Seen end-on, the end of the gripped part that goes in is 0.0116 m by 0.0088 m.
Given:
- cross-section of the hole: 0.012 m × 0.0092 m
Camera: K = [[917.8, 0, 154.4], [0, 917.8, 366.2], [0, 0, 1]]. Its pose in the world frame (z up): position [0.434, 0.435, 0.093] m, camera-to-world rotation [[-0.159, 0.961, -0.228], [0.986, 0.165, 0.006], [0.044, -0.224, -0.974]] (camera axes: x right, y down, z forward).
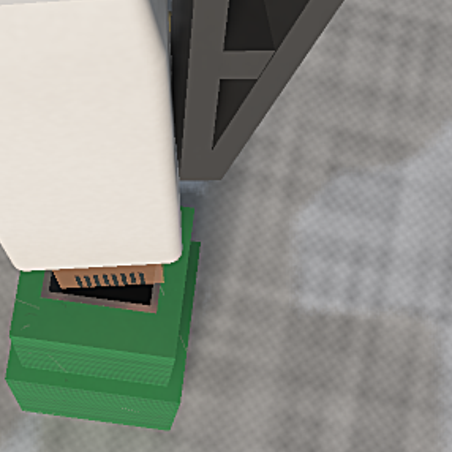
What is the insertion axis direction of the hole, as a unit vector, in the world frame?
[0.00, 0.00, -1.00]
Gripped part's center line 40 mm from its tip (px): [54, 59]
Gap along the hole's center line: 4.5 mm

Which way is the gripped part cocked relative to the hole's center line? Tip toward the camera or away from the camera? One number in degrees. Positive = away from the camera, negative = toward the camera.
-1

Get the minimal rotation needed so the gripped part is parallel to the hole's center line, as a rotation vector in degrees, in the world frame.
[-6, 0, 0]

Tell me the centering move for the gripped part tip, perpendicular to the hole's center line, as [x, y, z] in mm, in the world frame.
[0.1, -1.0, 0.0]
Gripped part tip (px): [111, 258]

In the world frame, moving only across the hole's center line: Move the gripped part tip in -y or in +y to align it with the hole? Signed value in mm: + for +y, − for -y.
-1.0
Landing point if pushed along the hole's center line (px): [111, 271]

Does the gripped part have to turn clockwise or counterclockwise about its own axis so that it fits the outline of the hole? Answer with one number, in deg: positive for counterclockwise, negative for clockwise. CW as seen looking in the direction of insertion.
-10

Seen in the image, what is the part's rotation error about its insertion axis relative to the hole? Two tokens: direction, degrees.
anticlockwise 10
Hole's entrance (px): [103, 270]
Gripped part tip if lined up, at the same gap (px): [103, 257]
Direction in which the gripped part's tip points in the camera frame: [0.06, 0.24, 0.97]
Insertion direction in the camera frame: [-0.04, 0.22, 0.97]

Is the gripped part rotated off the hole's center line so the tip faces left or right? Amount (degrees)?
Right, 6°

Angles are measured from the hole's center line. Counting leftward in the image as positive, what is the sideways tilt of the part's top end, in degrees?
6°
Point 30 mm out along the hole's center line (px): [100, 157]
